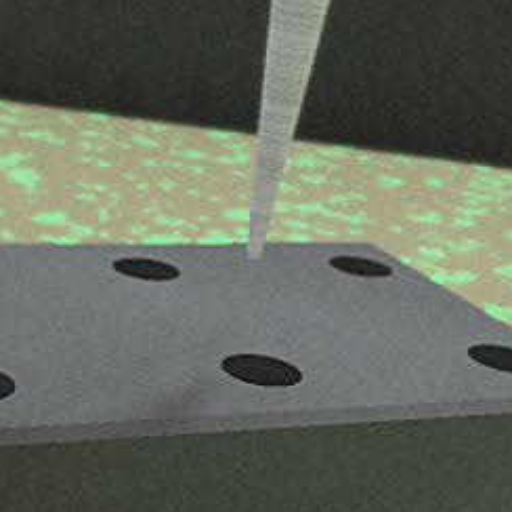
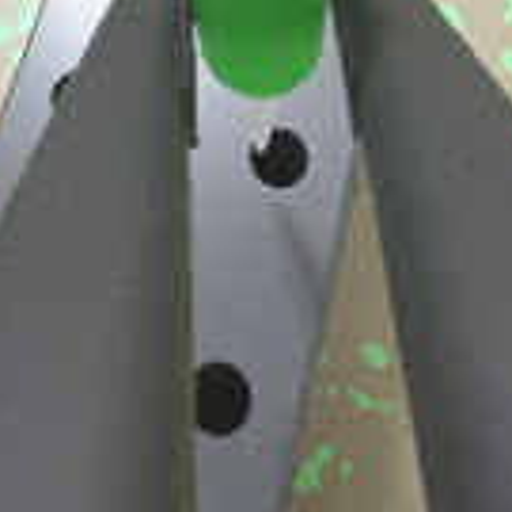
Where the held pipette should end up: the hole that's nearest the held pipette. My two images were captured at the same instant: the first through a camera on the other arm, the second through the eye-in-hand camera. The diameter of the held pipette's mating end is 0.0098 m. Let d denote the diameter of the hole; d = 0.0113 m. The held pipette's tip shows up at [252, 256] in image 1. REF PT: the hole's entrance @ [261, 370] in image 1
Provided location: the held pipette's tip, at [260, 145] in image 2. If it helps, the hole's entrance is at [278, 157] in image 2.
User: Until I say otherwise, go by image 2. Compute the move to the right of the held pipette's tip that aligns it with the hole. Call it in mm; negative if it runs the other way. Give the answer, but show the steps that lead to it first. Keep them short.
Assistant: Tip at [260, 145], hole at [278, 157]
Gap along the axis ≈ 15.6 mm
Pushed straight in, it lands at [263, 168]
Its miss has a component of 16.4 px to the left
Scale that way ≈ 5.29 px/mm
Offset = 16.4 / 5.29 = 3.1 mm
Answer: 3.1
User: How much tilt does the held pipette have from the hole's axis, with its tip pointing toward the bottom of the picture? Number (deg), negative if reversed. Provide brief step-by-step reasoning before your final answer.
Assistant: Tip at [260, 145]
50 mm back along its center line: [260, 45]
If it were straight, that would be at [246, 46]
The difference has a component of 0.8 px toward the top of the picture
At about 7.05 px/mm, that's 0.8 / 7.05 = 0.1 mm
Its tail end leans asin(0.1 / 50) = 0° that way
Answer: 0
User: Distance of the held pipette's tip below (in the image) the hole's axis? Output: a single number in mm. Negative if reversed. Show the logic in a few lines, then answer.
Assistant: Tip at [260, 145], hole at [278, 157]
Gap along the axis ≈ 15.6 mm
Pushed straight in, it lands at [263, 168]
Its miss has a component of 10.1 px toward the bottom of the picture
Scale that way ≈ 5.47 px/mm
Offset = 10.1 / 5.47 = 1.8 mm
Answer: 1.8
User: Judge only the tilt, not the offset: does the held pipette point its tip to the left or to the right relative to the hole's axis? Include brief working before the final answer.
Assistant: Tip at [260, 145]
50 mm back along its center line: [260, 45]
If it were straight, that would be at [246, 46]
The difference has a component of 13.6 px to the right
At about 7.24 px/mm, that's 13.6 / 7.24 = 1.9 mm
Its tail end leans asin(1.9 / 50) = 2° that way, so its tip points to the left
Answer: Left
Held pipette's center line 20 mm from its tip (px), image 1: [279, 114]
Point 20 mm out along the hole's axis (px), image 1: [283, 231]
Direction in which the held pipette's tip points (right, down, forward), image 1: [-0.15, 0.95, 0.28]
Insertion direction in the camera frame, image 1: [-0.12, 0.96, 0.26]
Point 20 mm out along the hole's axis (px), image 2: [276, 127]
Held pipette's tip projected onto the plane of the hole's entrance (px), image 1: [236, 364]
